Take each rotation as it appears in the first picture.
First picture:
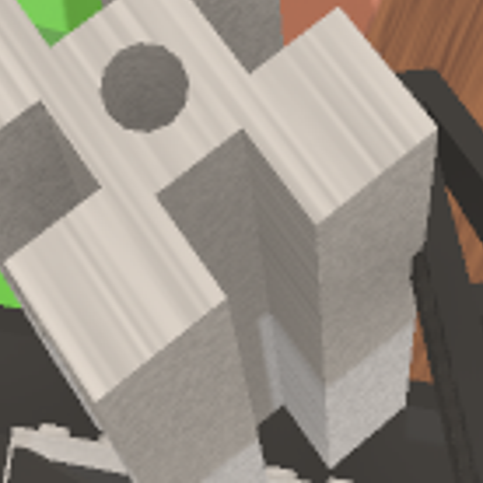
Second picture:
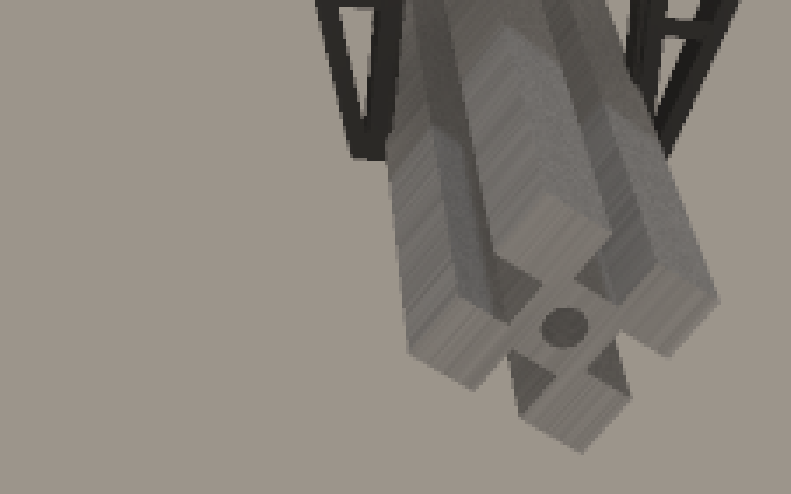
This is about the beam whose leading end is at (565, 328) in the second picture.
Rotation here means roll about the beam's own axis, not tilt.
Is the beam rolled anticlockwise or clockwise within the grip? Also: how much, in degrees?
29.2° anticlockwise
